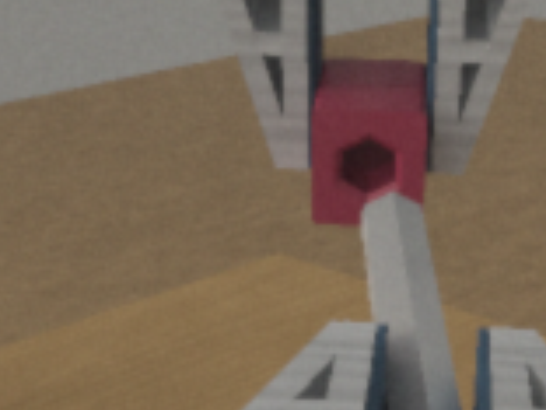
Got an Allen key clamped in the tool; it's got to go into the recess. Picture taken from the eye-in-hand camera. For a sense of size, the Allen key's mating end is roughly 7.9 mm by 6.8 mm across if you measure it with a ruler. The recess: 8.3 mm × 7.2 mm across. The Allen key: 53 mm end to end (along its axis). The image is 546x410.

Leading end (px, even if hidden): (391, 218)
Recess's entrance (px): (368, 169)
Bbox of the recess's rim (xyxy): [341, 142, 395, 196]
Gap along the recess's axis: 21.6 mm
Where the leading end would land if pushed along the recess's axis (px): (393, 153)
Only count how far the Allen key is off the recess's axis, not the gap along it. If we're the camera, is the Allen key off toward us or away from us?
toward us
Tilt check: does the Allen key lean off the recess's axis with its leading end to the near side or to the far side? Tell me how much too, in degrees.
6° to the near side
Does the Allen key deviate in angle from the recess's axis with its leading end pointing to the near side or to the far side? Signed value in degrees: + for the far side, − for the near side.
-6
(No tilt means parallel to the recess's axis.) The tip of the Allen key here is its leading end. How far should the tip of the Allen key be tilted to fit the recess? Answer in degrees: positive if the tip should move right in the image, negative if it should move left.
+6°
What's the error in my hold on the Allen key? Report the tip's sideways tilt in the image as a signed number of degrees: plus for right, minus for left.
-6°
